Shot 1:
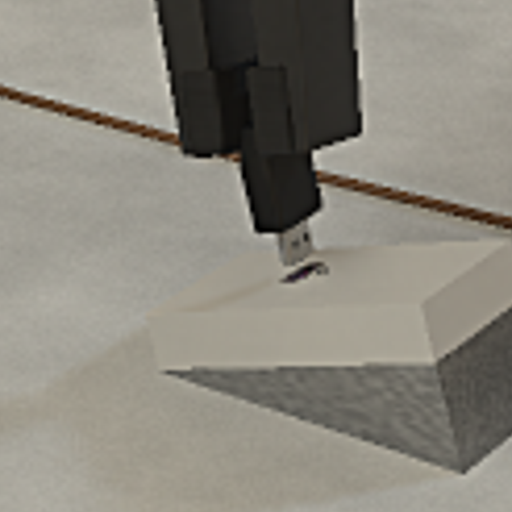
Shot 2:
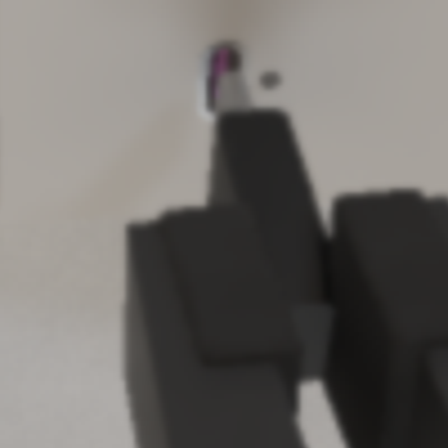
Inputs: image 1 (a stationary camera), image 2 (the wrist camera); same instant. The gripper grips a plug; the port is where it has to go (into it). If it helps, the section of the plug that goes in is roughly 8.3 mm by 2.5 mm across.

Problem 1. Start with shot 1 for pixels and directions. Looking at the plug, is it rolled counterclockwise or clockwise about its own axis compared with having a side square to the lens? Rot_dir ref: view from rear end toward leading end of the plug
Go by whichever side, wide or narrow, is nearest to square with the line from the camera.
clockwise
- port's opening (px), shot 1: [302, 272]
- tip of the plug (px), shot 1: [299, 259]
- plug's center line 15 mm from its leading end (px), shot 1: [279, 176]
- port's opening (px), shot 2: [223, 81]
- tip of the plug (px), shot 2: [228, 101]
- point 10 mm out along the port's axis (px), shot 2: [247, 165]
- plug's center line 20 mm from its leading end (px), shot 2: [281, 285]
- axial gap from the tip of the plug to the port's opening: 2 mm
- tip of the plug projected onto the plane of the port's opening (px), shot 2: [223, 81]
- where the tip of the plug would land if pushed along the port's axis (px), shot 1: [302, 272]
